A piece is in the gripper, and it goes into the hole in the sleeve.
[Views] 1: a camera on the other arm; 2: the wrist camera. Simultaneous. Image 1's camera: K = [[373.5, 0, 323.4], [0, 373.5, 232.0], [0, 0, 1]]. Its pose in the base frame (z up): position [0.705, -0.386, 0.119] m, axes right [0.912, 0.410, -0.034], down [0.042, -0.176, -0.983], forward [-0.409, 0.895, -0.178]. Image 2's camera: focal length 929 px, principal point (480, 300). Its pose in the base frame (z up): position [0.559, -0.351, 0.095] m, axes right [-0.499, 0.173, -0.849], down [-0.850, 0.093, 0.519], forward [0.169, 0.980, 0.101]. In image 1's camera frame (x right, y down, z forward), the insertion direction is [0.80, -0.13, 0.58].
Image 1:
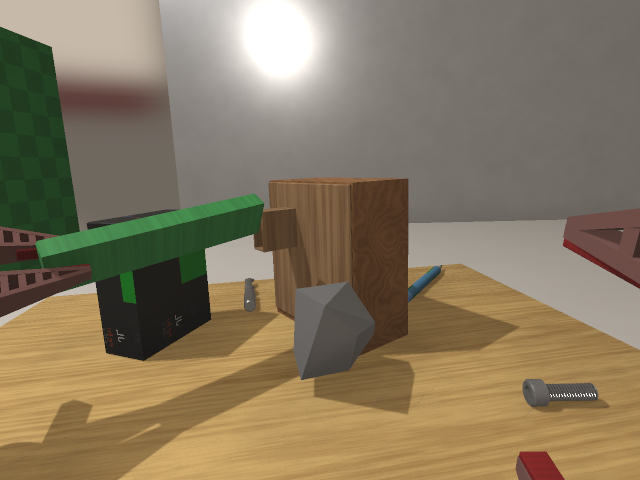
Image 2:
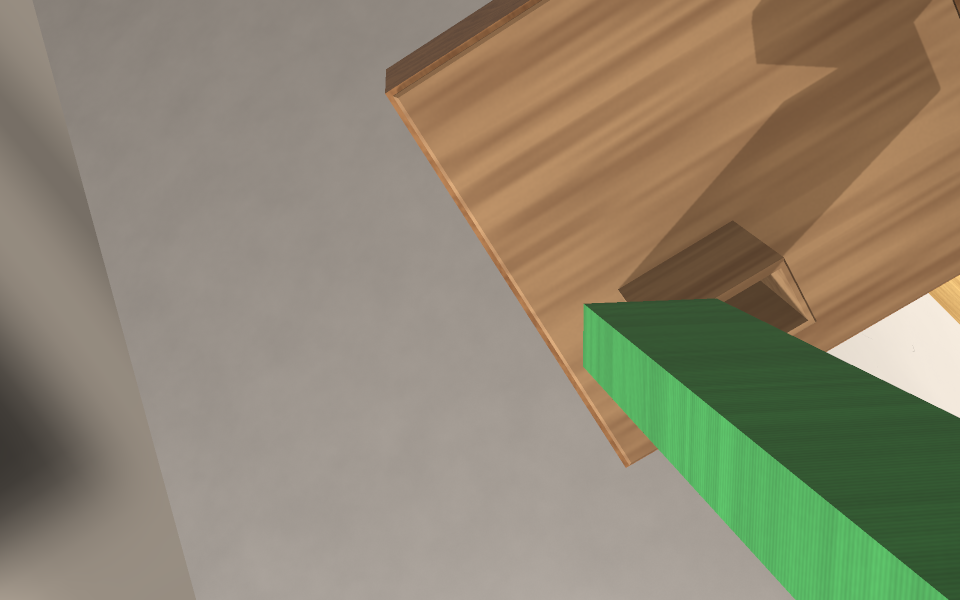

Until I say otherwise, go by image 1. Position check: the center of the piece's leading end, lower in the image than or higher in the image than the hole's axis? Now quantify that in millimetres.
higher, 11.9 mm

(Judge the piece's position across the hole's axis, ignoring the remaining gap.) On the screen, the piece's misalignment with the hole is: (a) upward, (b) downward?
(a) upward

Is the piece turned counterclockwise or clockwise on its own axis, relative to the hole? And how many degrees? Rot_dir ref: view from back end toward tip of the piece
clockwise, 32°

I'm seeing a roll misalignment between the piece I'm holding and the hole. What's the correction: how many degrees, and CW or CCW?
32° CCW

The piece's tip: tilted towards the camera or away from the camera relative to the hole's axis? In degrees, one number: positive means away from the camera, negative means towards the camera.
5

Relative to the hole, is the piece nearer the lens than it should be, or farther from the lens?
Nearer

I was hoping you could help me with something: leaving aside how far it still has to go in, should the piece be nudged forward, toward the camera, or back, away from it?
back

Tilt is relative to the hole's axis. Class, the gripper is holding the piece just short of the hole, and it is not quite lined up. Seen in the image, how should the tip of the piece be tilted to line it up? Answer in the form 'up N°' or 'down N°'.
down 7°

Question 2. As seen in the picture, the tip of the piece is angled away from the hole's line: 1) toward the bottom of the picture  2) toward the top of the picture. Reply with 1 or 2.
2
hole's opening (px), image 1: (257, 231)
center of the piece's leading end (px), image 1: (257, 213)
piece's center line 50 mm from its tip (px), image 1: (182, 232)
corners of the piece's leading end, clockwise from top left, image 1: (256, 195), (264, 203), (258, 230), (251, 222)
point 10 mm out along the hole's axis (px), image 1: (244, 233)
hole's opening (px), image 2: (735, 329)
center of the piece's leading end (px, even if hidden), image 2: (648, 331)
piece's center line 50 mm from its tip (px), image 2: (770, 419)
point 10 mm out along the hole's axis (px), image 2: (755, 350)
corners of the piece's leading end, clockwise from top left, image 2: (587, 307), (710, 302), (708, 354), (586, 360)
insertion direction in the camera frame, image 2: [-0.09, -0.33, 0.94]
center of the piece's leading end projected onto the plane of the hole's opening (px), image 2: (641, 322)
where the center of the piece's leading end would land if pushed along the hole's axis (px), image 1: (263, 212)

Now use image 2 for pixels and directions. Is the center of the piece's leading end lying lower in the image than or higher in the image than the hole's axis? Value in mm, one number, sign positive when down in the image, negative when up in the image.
-2.0

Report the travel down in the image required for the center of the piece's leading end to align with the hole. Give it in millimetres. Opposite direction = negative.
2.0
